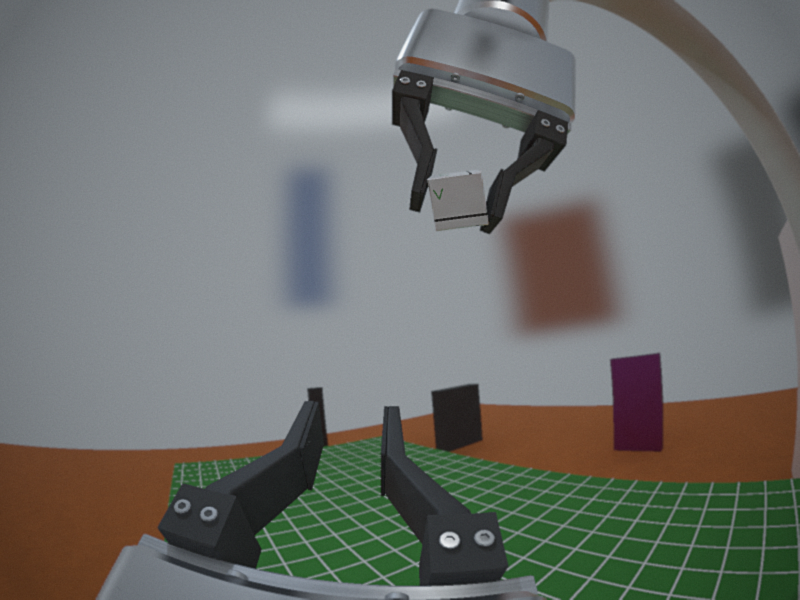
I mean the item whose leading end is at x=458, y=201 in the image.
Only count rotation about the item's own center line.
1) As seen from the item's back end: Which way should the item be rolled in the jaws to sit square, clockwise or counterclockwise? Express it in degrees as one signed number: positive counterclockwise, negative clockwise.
25
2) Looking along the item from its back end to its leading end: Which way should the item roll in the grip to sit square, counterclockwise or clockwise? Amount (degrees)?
25° counterclockwise
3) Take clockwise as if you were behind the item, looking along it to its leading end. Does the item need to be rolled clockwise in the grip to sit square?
No
